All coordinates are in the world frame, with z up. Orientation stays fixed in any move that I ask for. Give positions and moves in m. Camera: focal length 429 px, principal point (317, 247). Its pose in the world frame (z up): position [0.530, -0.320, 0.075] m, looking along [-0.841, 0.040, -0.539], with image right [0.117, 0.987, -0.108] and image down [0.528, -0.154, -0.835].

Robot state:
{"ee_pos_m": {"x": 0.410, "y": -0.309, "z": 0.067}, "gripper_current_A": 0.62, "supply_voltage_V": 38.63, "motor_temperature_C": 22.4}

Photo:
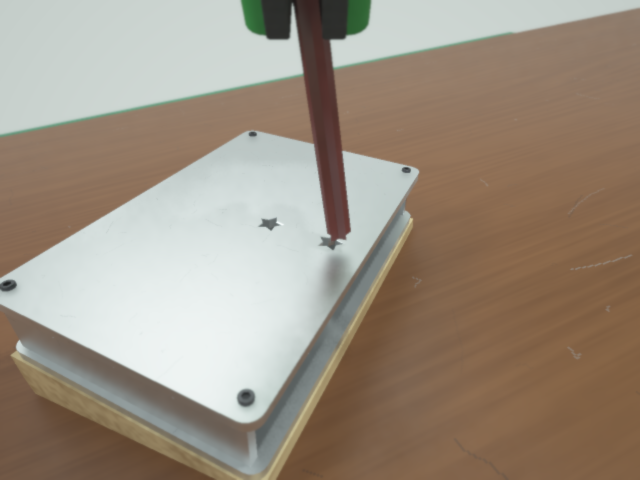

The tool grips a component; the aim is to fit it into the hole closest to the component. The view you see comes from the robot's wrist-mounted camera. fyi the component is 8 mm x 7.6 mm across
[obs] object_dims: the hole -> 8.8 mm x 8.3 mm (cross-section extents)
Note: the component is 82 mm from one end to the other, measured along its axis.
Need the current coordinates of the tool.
{"x": 0.410, "y": -0.309, "z": 0.067}
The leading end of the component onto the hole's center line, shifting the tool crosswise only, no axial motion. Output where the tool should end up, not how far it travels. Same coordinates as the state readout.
{"x": 0.407, "y": -0.311, "z": 0.068}
